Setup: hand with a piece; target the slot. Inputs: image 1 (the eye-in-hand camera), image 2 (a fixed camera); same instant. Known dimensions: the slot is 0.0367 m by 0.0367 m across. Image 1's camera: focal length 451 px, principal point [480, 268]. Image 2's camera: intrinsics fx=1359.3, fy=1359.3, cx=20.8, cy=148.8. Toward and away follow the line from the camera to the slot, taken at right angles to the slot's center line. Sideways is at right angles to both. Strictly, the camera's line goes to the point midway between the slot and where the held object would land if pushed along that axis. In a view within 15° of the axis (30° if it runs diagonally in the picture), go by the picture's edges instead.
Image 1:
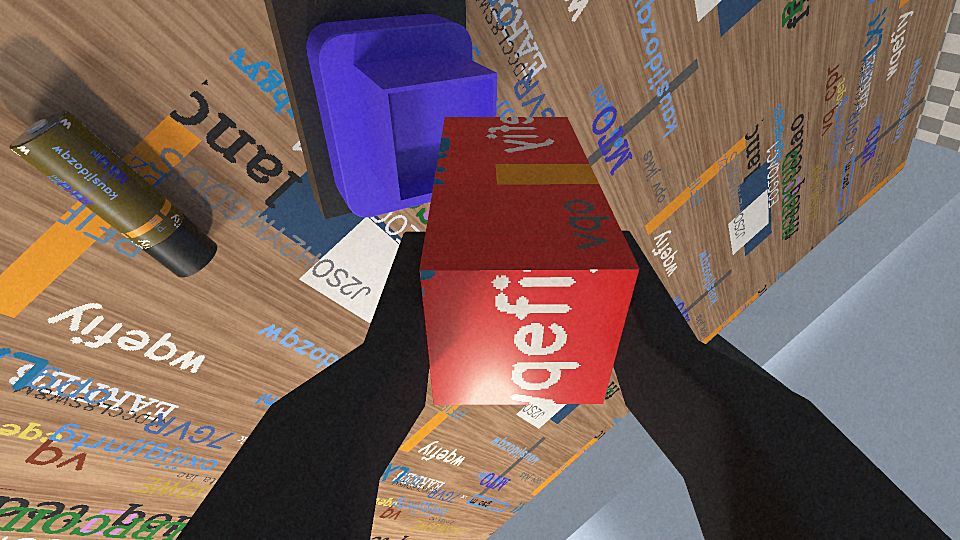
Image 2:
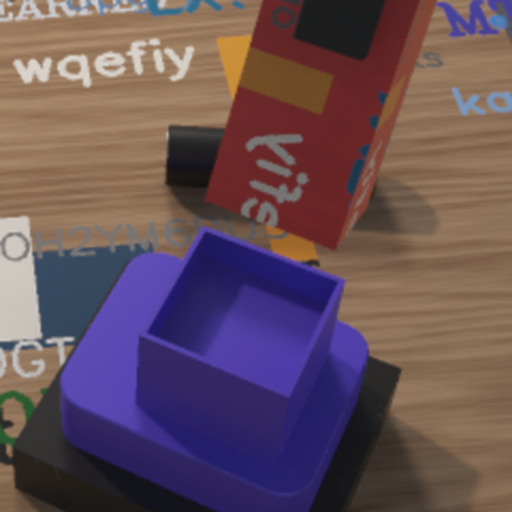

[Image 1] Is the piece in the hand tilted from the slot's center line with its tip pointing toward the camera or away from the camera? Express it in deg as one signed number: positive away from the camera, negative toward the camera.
21
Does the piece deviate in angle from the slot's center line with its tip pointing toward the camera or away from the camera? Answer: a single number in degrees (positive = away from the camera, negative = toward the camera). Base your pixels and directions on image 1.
21
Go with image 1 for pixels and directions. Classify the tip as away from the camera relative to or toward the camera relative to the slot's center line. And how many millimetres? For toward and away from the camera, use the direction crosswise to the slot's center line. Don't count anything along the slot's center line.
toward, 5.5 mm
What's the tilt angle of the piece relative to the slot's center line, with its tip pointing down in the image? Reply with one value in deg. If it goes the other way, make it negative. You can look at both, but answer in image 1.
-18
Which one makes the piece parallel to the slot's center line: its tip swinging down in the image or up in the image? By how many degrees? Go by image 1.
down, 18°
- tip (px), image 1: [504, 173]
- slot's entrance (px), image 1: [445, 140]
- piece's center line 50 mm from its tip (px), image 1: [517, 294]
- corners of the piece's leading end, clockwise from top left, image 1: [444, 116], [567, 116], [555, 221], [449, 222]
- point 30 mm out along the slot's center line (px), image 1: [488, 176]
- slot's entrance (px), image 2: [243, 307]
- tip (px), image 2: [287, 204]
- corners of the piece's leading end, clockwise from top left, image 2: [204, 200], [244, 163], [366, 208], [335, 251]
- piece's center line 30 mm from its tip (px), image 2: [325, 83]
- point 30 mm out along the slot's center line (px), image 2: [254, 231]
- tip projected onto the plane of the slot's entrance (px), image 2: [269, 311]
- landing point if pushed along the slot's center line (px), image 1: [440, 123]
